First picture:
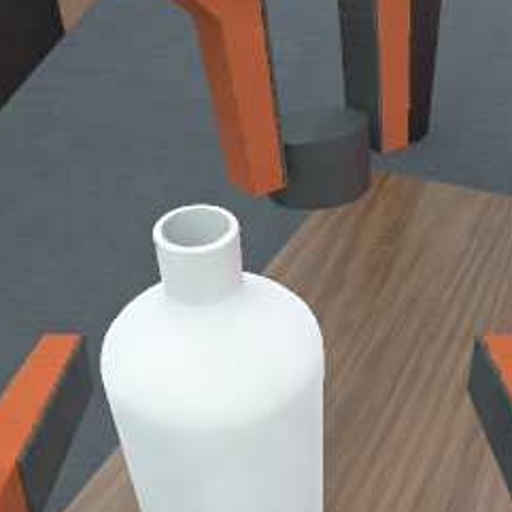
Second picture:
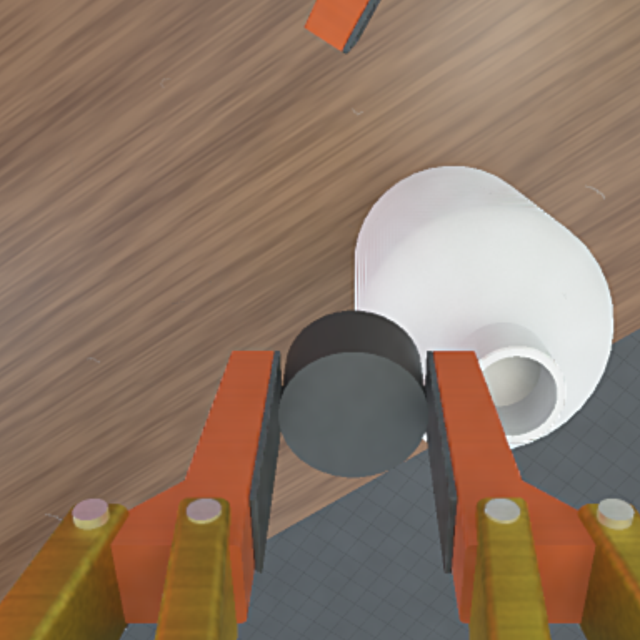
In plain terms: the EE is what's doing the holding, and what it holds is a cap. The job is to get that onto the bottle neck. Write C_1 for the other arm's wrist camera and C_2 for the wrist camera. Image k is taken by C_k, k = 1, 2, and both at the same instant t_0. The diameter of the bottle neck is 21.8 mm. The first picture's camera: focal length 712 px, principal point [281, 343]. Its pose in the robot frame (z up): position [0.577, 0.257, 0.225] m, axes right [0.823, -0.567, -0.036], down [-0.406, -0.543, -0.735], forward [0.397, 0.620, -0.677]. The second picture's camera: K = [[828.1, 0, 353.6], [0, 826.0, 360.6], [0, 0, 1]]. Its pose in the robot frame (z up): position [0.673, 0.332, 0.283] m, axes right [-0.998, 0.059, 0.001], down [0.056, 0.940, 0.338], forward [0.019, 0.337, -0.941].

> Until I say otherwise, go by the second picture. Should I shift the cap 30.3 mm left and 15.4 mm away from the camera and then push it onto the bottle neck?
No. That move goes the wrong way. Swing the cap's tail end 3° right and 9° towards the camera, pivoting on its leading end. Move the cap 30.3 mm right and 15.4 mm away from the camera. Then slide it straight on.
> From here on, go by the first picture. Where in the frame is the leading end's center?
[319, 188]
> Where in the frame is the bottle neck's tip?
[195, 227]
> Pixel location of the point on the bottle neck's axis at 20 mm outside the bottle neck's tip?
[185, 155]
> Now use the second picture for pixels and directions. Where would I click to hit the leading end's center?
[353, 370]
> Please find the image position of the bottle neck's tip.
[514, 396]
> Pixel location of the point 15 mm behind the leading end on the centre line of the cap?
[353, 411]
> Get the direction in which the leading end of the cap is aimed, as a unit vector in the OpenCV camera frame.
[0.00, -0.49, 0.87]
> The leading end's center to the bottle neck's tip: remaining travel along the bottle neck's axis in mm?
3.3 mm
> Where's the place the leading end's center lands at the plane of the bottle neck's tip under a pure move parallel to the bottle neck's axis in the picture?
[353, 365]
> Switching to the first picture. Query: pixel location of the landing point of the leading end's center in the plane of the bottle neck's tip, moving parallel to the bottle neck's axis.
[319, 199]
